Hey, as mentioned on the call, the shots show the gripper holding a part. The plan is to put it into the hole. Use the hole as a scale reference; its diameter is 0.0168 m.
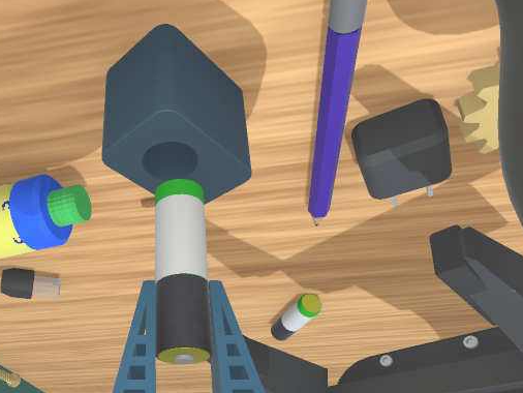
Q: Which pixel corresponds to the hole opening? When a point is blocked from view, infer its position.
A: [170, 161]
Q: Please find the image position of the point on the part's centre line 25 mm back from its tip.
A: [181, 268]
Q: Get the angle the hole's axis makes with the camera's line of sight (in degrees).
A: 50
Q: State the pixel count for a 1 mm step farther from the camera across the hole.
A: 2.3
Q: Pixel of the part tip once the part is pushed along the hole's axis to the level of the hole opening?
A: [178, 169]
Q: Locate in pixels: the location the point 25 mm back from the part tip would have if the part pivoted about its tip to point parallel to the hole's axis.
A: [181, 268]
